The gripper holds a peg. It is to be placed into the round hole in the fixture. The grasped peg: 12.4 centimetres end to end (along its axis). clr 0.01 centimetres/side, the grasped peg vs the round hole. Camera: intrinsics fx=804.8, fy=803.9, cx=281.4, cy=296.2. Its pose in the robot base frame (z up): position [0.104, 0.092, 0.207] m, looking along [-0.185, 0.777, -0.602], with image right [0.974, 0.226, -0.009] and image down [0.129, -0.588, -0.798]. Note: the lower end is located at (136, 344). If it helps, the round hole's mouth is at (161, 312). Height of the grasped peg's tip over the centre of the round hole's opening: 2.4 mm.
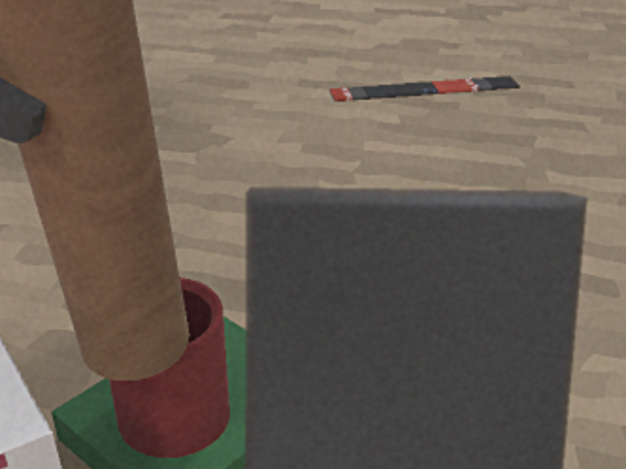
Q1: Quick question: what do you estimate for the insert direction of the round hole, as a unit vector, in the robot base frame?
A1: [0.00, 0.00, -1.00]
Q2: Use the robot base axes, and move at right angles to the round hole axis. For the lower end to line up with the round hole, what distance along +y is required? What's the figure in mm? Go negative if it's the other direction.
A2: +18.3
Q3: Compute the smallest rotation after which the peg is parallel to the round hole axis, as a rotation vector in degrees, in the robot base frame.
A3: [-5, 1, 0]
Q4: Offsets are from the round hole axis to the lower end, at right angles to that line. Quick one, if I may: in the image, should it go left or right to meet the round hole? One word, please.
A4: right
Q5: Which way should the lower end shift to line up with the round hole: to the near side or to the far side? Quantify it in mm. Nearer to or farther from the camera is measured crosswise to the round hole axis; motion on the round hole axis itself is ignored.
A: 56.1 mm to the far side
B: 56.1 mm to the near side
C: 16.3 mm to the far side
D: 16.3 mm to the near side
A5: C
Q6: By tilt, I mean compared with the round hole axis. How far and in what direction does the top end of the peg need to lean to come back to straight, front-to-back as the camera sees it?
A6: 5° away from the camera
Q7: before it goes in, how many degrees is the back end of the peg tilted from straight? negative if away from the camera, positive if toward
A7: +5°
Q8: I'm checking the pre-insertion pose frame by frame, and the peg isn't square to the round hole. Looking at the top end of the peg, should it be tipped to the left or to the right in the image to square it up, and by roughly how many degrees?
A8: To the right, about 3°
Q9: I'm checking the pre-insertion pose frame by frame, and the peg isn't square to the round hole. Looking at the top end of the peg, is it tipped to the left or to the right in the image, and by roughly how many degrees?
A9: To the left, about 3°
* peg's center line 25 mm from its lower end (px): (120, 278)
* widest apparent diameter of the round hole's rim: 102 px
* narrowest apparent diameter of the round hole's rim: 61 px
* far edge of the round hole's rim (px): (156, 283)
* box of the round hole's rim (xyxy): [109, 283, 211, 345]
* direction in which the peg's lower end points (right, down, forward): [0.04, 0.74, 0.67]
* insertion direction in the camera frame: [0.01, 0.80, 0.60]
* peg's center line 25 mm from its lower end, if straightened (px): (125, 272)
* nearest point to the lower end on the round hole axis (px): (160, 306)
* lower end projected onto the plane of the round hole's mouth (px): (137, 351)
